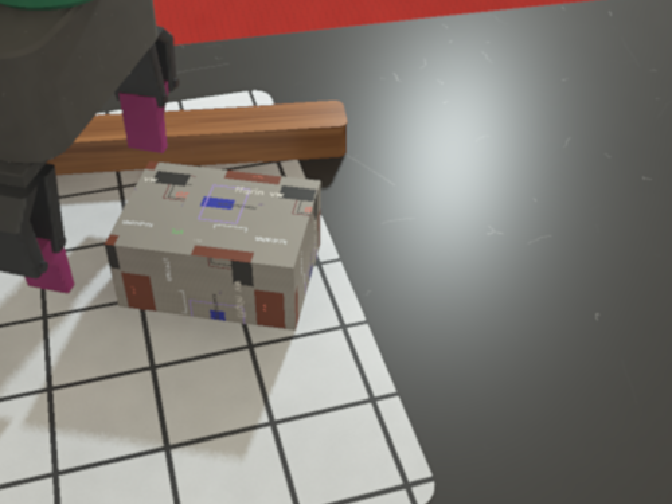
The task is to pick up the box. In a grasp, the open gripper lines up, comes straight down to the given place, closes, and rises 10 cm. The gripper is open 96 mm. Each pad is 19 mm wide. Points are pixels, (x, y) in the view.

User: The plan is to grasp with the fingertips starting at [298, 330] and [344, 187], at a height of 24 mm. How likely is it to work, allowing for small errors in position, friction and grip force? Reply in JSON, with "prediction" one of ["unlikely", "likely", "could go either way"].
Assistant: {"prediction": "could go either way"}
